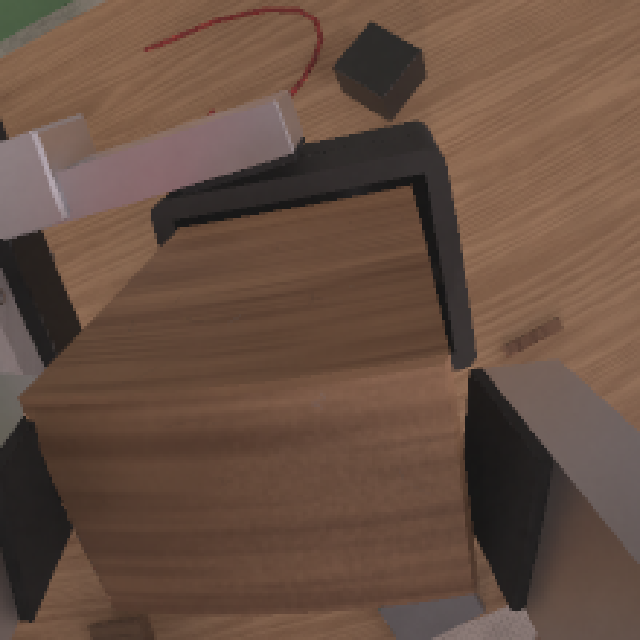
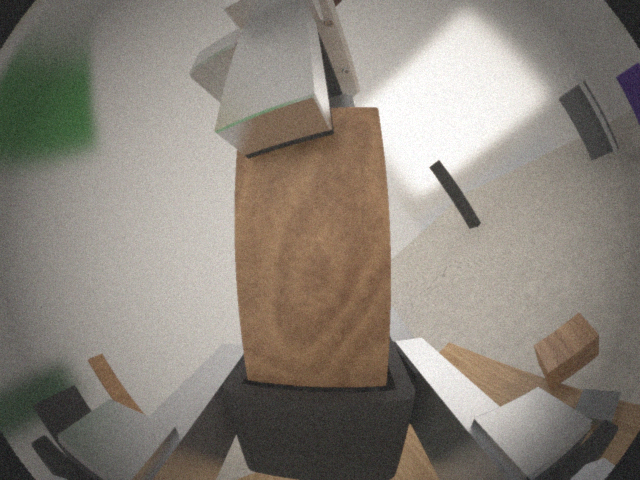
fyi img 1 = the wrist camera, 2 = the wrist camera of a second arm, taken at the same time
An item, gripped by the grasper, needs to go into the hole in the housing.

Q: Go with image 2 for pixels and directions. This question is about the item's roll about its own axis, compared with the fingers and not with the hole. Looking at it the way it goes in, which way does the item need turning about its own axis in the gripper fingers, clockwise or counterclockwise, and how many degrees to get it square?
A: 12° clockwise
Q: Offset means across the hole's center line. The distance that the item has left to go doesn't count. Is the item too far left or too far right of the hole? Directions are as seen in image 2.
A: left
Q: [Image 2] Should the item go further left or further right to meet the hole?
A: right
